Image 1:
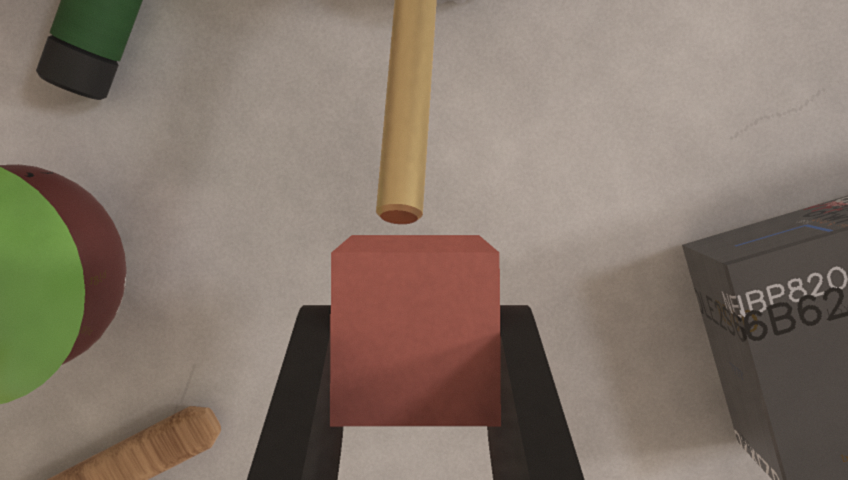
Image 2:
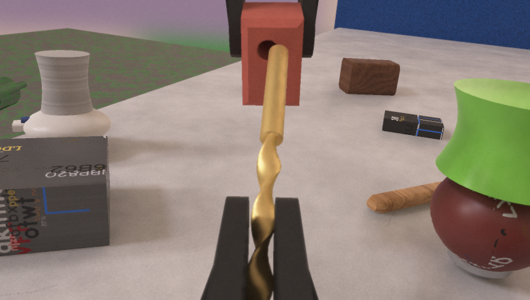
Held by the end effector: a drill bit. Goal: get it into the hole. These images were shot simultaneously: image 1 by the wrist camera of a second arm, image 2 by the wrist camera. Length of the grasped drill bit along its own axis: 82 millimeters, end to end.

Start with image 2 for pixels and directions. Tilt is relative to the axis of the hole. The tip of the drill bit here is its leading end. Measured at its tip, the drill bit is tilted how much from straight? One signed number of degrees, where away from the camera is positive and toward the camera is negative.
-16.6°
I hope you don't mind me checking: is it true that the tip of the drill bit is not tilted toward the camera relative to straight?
No
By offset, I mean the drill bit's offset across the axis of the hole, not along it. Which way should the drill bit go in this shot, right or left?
It should go left.
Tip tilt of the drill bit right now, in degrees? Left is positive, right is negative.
-4.3°
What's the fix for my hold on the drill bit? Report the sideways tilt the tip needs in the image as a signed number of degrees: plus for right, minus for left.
-4.3°
